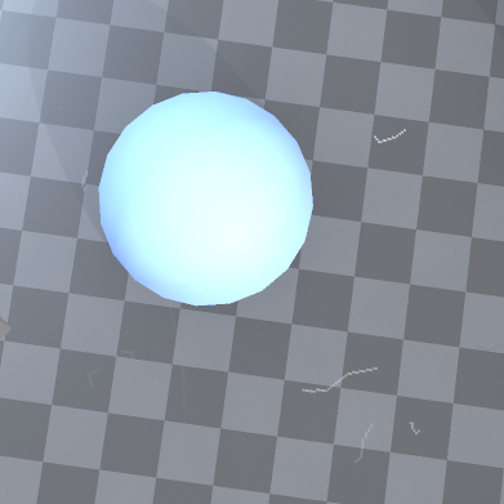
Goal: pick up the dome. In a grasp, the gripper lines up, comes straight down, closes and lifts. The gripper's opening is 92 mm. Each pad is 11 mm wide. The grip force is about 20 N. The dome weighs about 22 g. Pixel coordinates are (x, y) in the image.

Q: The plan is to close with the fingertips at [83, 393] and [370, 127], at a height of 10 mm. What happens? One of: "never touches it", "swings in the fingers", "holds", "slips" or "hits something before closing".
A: slips
